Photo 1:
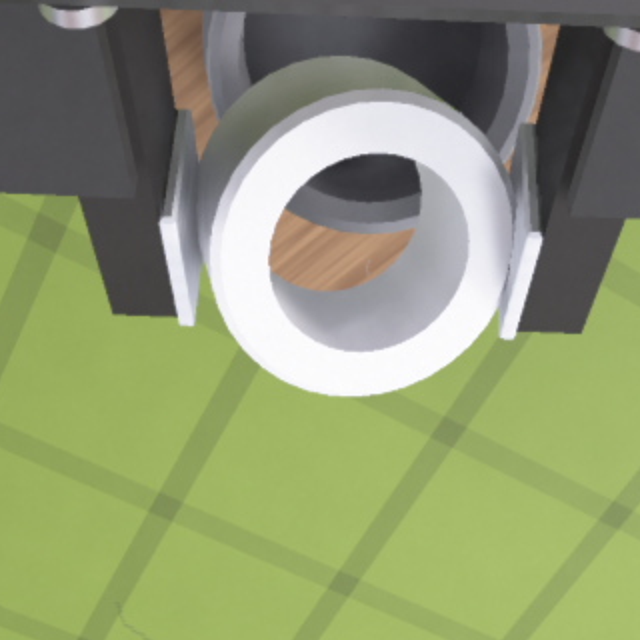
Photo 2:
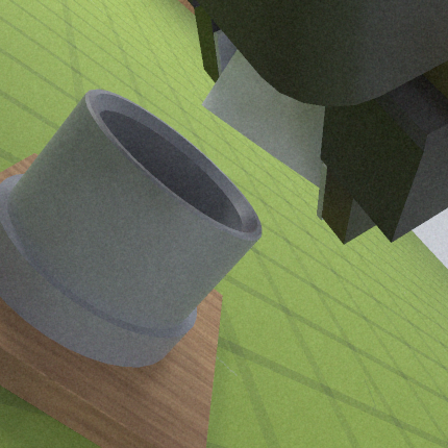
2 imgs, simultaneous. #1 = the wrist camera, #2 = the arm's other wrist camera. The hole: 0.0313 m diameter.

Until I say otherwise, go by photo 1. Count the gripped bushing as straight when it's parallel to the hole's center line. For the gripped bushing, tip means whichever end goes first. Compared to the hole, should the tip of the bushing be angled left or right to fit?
Right.
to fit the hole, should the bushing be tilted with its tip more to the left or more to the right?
right
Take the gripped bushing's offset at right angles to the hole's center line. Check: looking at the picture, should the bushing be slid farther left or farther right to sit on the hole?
Farther right
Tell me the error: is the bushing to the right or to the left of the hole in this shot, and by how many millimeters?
To the left, 5.2 millimeters
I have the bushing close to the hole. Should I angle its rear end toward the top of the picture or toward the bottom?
Top
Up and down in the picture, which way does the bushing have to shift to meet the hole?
Up
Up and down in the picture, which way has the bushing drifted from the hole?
Down
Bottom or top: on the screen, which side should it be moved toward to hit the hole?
top
